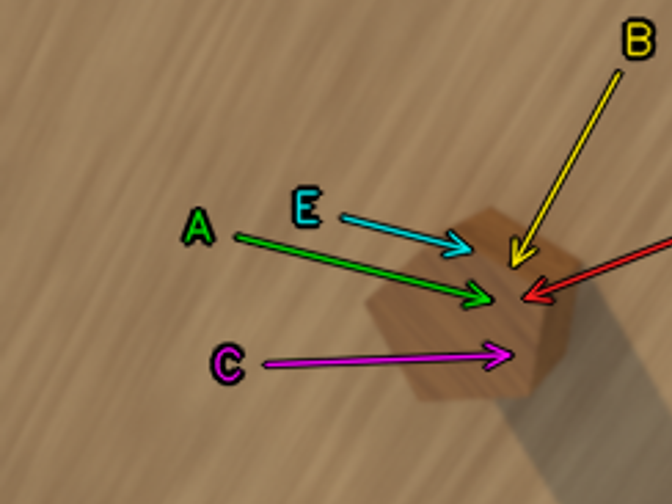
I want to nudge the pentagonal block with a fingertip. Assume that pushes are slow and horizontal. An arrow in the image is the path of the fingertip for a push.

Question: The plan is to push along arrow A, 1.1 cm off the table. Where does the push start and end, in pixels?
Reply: From [237, 237] to [488, 300]

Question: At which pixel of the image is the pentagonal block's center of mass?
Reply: [484, 307]

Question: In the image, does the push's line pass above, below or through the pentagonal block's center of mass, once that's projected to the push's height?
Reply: Through it

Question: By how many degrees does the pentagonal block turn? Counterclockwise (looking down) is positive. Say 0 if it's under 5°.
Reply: 0
